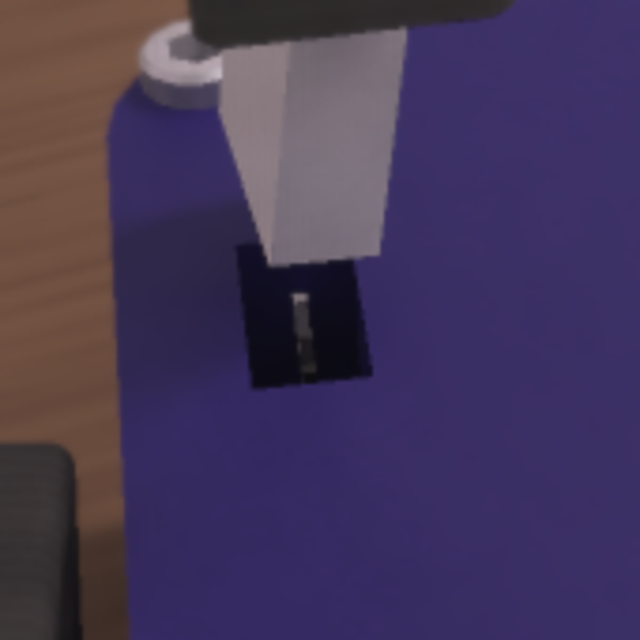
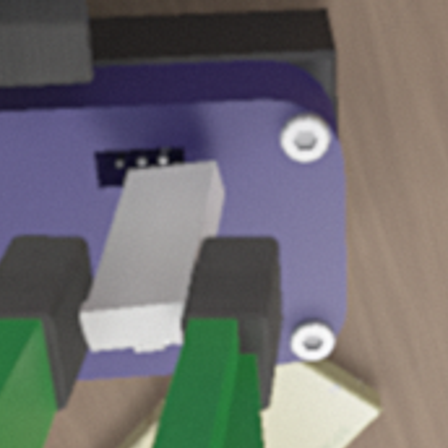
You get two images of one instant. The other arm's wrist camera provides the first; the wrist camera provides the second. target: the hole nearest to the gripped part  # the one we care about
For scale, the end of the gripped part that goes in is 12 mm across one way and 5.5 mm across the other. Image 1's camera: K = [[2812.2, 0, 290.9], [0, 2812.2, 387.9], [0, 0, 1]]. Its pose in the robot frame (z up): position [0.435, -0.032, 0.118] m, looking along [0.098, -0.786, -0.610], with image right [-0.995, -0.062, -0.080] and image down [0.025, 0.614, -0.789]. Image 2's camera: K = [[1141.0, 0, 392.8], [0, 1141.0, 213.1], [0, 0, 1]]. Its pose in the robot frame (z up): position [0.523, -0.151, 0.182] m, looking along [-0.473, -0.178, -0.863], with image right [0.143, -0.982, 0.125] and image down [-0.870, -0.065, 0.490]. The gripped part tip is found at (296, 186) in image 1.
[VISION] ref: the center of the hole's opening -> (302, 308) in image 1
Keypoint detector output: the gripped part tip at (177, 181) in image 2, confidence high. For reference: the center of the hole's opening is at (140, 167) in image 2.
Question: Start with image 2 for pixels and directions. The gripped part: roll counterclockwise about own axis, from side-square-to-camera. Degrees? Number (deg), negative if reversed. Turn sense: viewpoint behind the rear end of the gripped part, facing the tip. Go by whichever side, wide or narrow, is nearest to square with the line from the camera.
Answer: 25.7
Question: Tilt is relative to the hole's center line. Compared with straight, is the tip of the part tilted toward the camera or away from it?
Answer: The tip is tilted 9.4° toward the camera.
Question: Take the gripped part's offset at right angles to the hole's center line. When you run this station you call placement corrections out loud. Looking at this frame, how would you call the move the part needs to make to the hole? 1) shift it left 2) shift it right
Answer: 1
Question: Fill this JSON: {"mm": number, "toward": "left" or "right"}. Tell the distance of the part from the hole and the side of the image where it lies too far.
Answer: {"mm": 5, "toward": "right"}
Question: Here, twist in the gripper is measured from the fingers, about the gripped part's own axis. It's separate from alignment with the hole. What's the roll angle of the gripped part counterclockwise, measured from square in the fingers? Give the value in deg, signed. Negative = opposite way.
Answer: 8.0
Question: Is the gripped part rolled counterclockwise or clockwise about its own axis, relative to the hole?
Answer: Counterclockwise
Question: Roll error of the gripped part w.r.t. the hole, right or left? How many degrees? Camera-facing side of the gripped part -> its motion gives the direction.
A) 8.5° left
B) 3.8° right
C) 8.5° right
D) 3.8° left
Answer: A
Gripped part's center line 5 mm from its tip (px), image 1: (304, 108)
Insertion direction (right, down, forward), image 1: [0.08, 0.79, 0.61]
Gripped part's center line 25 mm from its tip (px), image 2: (146, 303)
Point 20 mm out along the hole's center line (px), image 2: (130, 240)
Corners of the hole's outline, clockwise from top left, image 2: (93, 150), (183, 146), (187, 183), (98, 188)
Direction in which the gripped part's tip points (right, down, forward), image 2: [0.00, -0.61, 0.79]
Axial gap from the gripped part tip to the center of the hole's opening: 4 mm
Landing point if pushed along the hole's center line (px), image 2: (178, 168)
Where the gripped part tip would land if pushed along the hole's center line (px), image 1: (302, 248)
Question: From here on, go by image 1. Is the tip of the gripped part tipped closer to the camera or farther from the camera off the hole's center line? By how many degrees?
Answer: Farther, 7.1°
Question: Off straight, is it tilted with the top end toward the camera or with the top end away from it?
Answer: Top toward
